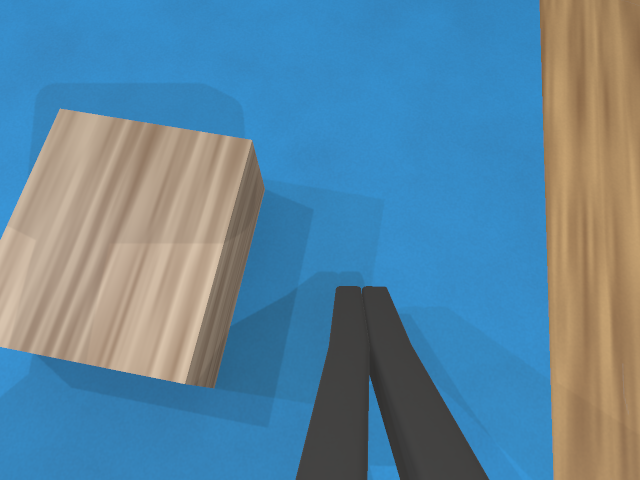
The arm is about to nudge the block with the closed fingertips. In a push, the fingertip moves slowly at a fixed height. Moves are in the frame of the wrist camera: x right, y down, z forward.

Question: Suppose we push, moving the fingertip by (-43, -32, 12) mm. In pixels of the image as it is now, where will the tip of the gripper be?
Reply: (199, 179)

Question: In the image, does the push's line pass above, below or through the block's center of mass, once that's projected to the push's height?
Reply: Above it

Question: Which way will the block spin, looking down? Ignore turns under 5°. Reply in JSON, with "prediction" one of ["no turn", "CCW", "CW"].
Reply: {"prediction": "CCW"}

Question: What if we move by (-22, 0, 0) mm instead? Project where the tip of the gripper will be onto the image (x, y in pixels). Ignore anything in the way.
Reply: (270, 302)
